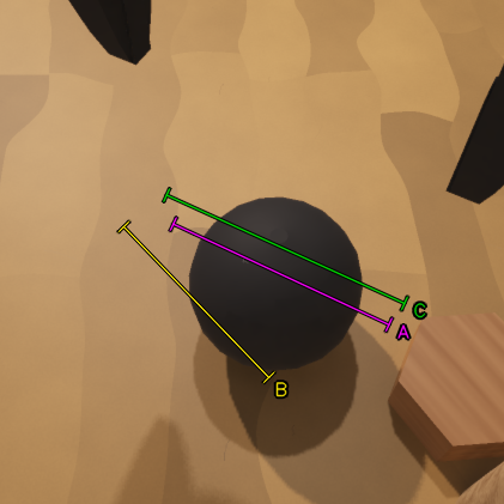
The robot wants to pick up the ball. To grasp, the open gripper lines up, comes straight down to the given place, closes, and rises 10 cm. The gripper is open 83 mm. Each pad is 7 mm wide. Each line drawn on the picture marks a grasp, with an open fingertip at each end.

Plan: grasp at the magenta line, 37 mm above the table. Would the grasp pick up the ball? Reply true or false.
true
